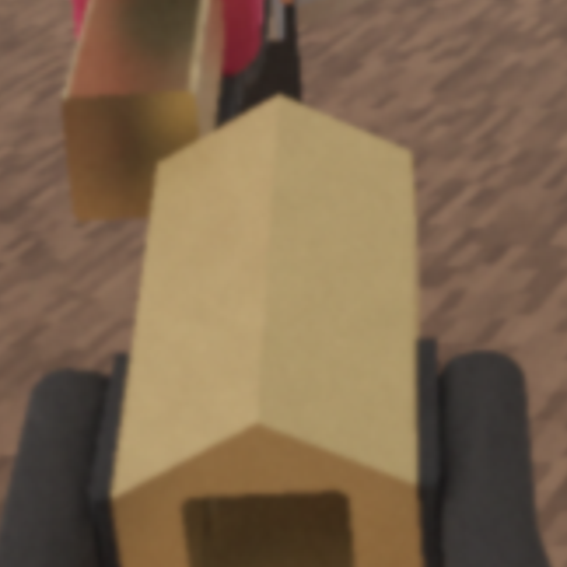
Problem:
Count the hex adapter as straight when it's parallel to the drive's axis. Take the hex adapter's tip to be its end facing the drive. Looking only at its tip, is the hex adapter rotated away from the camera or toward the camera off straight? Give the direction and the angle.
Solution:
Toward the camera, 11.0°

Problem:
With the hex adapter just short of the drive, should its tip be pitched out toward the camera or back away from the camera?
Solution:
Back away from the camera

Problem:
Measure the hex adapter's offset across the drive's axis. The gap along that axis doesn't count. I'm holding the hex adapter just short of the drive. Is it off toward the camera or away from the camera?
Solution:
It's off away from the camera.

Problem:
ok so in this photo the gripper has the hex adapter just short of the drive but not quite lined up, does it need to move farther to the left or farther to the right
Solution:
farther to the left
